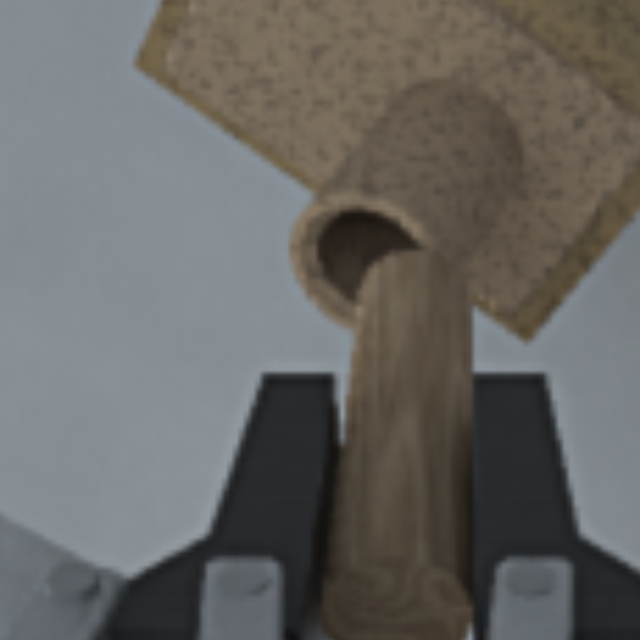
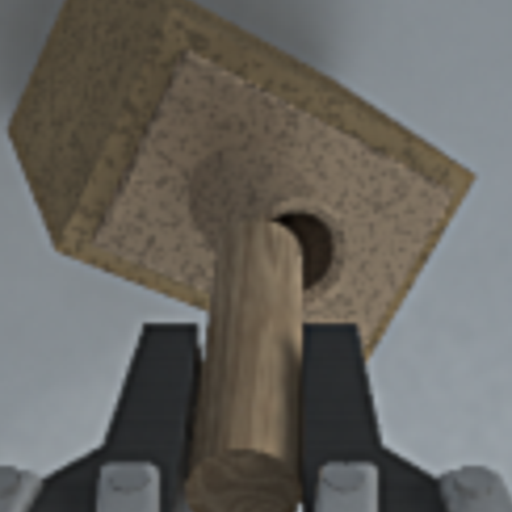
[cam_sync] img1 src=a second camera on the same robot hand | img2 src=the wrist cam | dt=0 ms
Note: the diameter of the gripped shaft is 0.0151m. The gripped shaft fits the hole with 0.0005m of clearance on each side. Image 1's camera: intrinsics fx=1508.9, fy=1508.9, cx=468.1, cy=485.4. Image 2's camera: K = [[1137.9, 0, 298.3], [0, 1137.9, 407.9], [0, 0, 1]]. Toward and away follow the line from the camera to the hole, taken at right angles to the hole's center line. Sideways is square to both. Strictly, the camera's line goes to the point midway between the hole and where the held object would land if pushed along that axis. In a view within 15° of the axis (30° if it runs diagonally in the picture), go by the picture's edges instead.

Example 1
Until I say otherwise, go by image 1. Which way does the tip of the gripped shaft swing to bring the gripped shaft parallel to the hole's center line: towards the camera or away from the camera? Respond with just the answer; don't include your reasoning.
towards
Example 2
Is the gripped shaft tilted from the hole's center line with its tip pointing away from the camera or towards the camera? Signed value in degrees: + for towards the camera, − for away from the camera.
-14
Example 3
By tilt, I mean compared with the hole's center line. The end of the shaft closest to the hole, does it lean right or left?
It leans left.
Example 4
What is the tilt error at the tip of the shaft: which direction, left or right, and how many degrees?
Left, 13°
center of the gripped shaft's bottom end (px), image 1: (415, 301)
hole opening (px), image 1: (367, 268)
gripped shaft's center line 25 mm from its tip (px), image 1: (409, 400)
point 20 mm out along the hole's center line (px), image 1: (308, 350)
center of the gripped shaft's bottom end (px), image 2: (258, 258)
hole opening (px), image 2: (296, 257)
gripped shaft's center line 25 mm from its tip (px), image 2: (253, 332)
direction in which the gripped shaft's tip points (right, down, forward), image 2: [0.00, -0.58, 0.82]
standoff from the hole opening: 3 mm
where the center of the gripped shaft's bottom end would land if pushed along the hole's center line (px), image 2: (254, 252)
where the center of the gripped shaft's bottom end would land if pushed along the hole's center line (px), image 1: (422, 290)
